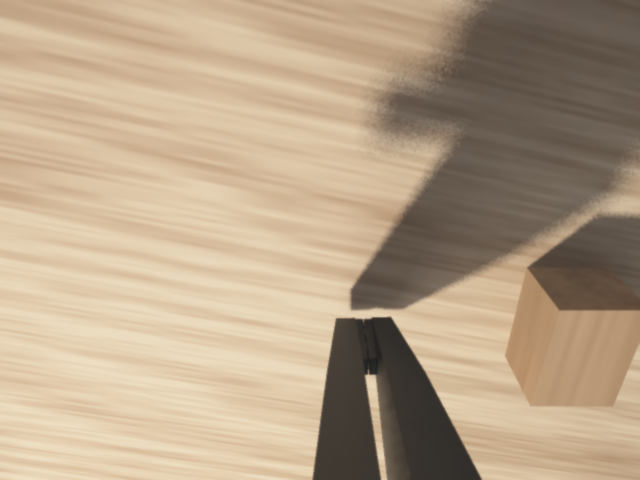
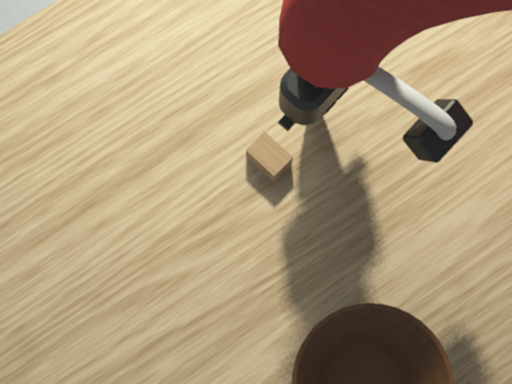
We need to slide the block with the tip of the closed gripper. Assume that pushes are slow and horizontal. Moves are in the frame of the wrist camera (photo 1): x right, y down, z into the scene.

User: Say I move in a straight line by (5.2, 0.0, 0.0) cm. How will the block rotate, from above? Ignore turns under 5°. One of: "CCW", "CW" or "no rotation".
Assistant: no rotation

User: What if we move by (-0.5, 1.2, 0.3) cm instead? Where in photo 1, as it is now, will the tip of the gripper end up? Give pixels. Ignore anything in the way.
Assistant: (344, 362)

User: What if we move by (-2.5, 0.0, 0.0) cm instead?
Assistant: (279, 325)

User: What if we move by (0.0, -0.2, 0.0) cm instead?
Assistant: (363, 319)

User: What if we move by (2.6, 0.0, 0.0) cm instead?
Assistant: (450, 325)
